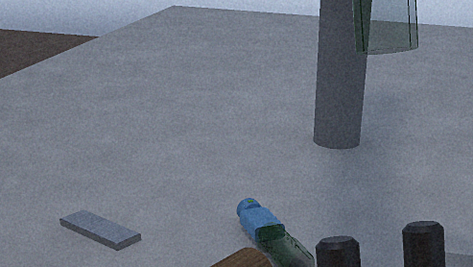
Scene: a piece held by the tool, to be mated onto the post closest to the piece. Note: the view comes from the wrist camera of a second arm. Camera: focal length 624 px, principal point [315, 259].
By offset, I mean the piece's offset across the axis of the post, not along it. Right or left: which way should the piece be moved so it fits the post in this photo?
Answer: right
